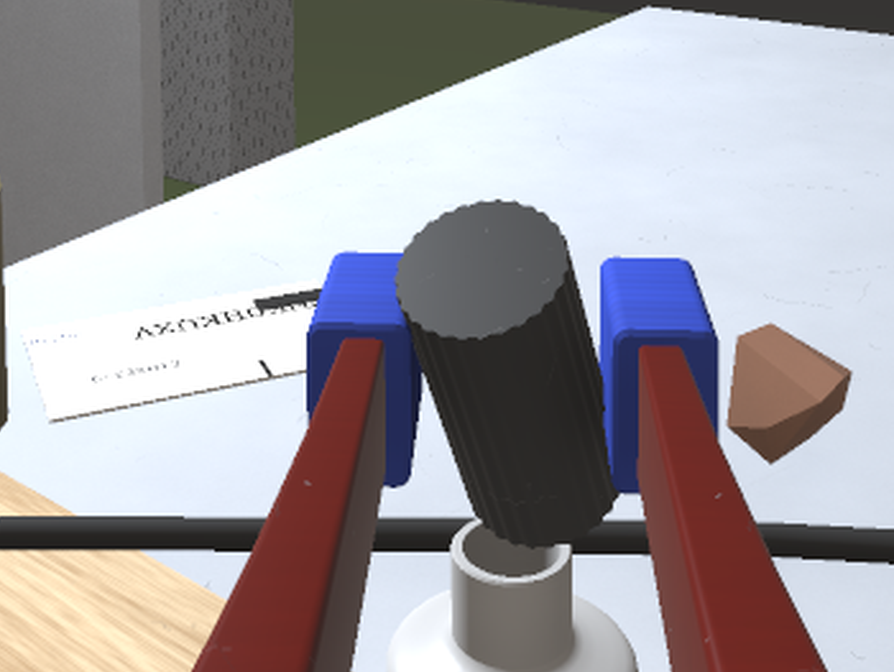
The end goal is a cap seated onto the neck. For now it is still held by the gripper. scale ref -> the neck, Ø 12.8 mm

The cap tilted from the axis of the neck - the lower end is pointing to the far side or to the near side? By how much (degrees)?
far side, 25°

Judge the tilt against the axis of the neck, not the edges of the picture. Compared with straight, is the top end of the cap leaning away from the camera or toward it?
Toward

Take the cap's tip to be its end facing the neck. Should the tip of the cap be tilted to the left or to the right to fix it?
The tip should be tilted to the left.

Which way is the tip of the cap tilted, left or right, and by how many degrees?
Right, 12 degrees

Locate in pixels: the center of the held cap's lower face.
(544, 472)

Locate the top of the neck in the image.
(511, 546)

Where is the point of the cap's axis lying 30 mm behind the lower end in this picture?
(482, 272)

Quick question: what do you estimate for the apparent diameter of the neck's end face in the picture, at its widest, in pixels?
121 px

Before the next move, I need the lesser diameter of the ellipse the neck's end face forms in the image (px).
71 px

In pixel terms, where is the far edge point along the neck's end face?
(512, 512)

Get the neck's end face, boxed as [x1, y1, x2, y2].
[451, 512, 571, 584]

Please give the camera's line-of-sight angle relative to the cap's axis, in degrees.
37°

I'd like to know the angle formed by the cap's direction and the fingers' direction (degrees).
65°

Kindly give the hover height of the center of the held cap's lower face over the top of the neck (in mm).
8.3 mm

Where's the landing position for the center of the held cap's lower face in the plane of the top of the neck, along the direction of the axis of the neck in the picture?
(544, 548)
